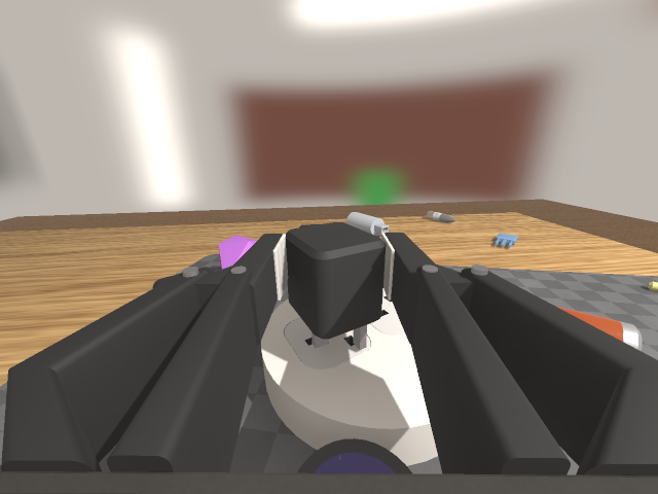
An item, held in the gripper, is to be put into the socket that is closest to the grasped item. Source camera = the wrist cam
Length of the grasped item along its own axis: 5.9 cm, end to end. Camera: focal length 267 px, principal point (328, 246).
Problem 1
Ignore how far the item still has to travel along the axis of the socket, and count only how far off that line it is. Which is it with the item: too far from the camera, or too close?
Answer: Too close to the camera, 6.4 mm.

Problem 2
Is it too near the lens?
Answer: Yes

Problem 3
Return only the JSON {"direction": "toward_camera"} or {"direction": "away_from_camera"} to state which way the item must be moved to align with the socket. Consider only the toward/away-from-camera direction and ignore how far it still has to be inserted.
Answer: {"direction": "away_from_camera"}

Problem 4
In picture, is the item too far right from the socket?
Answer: Yes
